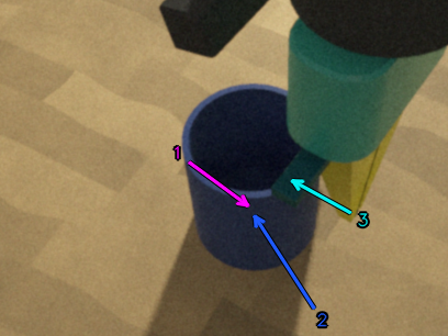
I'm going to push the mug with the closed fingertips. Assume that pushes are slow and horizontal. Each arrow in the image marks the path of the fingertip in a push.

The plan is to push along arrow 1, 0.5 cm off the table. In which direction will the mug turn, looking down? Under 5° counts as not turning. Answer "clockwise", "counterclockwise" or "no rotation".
counterclockwise
